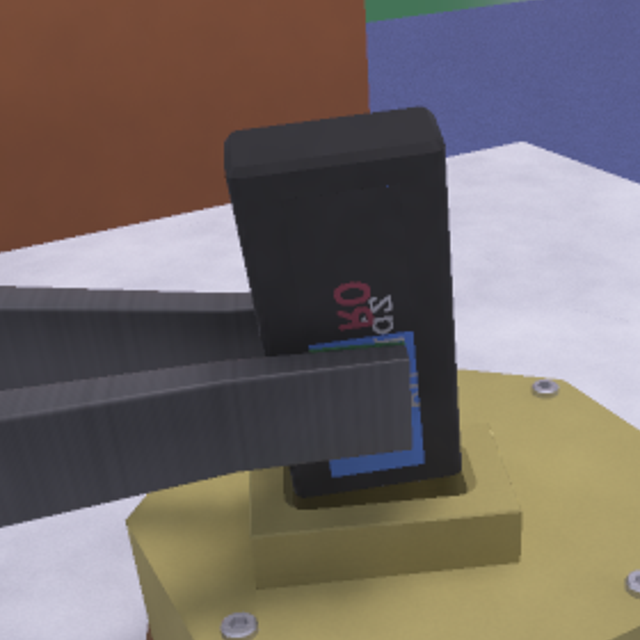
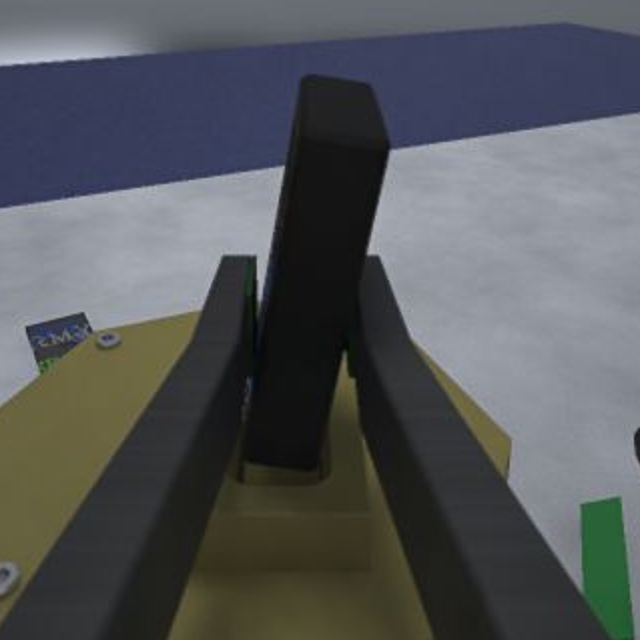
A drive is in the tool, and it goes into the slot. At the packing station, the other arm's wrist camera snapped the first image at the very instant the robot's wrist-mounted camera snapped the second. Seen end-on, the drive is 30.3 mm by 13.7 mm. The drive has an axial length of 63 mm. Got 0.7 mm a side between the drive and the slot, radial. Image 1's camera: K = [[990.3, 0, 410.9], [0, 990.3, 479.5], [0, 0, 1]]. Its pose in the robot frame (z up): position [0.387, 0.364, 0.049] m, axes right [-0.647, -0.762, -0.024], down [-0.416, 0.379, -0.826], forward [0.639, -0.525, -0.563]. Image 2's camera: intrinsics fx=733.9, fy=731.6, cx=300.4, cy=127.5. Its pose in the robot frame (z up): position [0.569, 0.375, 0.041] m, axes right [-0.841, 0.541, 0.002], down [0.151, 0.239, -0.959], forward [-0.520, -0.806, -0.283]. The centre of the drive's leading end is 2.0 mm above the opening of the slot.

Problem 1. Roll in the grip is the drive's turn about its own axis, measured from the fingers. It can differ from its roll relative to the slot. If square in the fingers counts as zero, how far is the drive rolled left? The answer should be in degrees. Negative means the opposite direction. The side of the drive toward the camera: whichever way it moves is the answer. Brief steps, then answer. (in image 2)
Across its tip, its midline runs from (251, 406) to (310, 414)
Square in the fingers, that would run from (251, 406) to (310, 414)
So it's rolled about 0°
=> 0
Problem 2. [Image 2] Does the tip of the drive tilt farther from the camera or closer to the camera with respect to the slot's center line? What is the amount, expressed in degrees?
farther, 4 deg
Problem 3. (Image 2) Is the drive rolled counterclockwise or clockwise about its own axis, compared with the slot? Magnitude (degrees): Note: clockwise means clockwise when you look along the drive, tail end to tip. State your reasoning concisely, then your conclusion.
Across its tip, its midline runs from (251, 406) to (310, 414)
Matched to the slot, that would run from (251, 406) to (310, 414)
So it's rolled about 0°
=> 0 deg
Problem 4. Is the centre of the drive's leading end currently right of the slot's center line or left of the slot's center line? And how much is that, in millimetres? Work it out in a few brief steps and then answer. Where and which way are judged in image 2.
Tip at (281, 410), slot at (281, 418)
Gap along the axis ≈ 2.0 mm
Pushed straight in, it lands at (281, 419)
Its miss has a component of 0.3 px left
Scale that way ≈ 5.2 px/mm
Offset = 0.3 / 5.2 = 0.1 mm
=> left, 0.1 mm
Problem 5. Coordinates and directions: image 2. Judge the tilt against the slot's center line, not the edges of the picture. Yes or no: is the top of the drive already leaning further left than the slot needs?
no
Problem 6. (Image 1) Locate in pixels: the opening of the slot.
(378, 474)
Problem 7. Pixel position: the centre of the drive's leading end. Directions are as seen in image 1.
(375, 465)
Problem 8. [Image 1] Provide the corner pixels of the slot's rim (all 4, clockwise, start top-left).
(291, 460), (456, 445), (470, 489), (293, 506)
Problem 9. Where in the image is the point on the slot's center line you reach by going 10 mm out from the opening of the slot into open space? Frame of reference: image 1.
(376, 427)
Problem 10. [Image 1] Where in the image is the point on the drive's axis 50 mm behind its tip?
(343, 220)
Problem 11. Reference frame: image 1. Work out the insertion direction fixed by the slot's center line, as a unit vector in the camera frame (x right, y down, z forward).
[0.02, 0.83, 0.56]
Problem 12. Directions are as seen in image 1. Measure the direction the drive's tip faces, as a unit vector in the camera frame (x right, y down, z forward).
[0.07, 0.72, 0.70]
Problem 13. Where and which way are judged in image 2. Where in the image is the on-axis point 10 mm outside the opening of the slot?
(281, 373)
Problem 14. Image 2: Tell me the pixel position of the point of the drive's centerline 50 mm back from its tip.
(328, 175)
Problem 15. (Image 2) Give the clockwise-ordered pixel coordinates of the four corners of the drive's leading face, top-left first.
(256, 358), (310, 366), (311, 472), (245, 463)
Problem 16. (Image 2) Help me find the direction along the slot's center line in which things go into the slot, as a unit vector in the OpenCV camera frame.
[0.00, 0.96, 0.28]
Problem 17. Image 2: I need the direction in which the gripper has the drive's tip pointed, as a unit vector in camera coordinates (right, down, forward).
[-0.17, 0.92, 0.35]
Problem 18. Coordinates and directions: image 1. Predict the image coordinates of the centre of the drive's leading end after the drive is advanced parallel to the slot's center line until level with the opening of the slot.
(376, 474)
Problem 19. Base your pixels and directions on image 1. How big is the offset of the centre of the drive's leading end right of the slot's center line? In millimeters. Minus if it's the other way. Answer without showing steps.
-0.4
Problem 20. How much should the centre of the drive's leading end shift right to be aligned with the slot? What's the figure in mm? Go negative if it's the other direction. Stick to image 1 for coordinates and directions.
0.4
